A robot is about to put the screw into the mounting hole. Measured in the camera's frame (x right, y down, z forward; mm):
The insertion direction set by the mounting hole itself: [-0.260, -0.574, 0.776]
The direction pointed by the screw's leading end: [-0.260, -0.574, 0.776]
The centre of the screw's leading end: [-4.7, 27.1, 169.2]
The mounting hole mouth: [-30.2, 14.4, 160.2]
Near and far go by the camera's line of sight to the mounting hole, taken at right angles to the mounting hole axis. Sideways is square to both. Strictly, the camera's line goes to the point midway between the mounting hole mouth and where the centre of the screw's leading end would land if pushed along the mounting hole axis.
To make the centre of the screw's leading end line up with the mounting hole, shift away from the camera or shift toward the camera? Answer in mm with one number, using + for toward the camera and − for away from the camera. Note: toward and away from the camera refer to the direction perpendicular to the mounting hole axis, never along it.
19

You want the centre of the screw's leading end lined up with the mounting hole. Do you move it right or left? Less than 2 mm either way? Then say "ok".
left

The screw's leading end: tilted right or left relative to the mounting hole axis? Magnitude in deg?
0°
